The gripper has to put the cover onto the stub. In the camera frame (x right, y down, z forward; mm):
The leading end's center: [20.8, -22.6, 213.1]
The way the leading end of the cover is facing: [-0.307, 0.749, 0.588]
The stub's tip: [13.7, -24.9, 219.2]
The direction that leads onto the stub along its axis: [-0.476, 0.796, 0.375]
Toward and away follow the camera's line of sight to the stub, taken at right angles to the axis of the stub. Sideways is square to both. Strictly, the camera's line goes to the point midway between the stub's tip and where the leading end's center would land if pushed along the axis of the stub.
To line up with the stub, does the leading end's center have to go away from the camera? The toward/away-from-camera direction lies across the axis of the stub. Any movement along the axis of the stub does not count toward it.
yes
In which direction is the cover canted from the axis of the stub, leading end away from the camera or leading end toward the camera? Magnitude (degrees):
away, 14 deg
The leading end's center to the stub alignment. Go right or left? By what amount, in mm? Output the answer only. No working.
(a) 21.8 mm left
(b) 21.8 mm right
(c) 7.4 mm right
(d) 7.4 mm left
d
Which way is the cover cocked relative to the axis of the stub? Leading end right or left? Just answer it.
right
